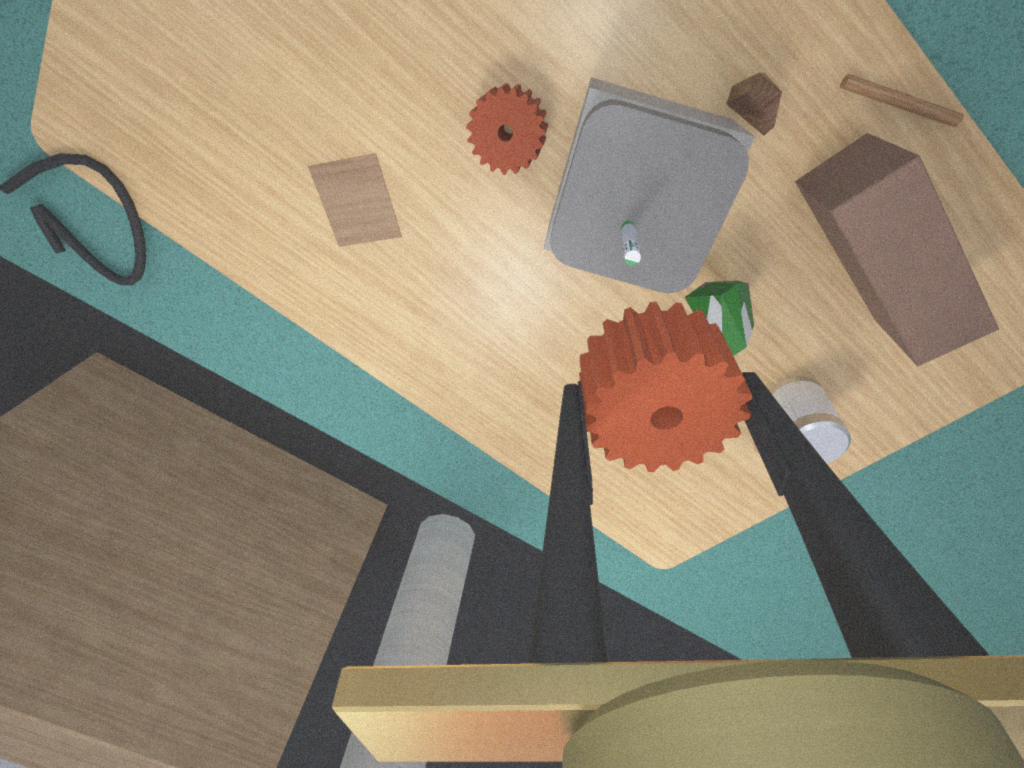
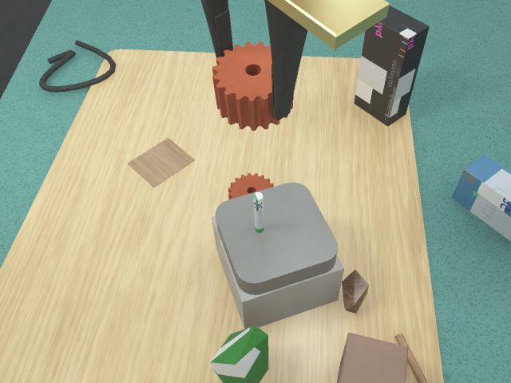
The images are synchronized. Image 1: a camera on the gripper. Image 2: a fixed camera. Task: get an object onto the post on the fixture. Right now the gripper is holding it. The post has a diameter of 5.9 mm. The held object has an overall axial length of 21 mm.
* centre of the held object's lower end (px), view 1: [650, 363]
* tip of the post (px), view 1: [632, 257]
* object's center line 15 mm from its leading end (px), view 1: [661, 401]
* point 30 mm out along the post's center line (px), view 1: [637, 291]
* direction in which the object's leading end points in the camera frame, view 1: [0.03, -0.64, 0.77]
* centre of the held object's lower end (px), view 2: [255, 100]
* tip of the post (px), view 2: [258, 196]
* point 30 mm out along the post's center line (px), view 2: [256, 163]
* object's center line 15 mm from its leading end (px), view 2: [253, 79]
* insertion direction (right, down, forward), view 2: [0.04, 0.64, 0.77]
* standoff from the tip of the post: 76.4 mm
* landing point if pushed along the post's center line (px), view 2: [259, 196]
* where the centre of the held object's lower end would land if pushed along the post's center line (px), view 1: [633, 256]
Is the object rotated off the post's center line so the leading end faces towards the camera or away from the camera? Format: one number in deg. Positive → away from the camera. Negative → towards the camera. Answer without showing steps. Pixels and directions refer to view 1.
-6
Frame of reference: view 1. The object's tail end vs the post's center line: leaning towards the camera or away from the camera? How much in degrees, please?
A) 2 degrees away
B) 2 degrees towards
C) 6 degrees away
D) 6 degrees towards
C
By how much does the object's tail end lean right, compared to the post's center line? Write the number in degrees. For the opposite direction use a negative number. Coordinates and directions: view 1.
4
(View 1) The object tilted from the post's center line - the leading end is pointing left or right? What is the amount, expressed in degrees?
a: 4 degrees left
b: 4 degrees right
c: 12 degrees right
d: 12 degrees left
a
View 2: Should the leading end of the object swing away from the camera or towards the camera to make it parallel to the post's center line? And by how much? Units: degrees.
towards, 7 degrees
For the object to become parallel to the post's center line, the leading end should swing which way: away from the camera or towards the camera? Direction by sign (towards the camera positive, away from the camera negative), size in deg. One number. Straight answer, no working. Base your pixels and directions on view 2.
7
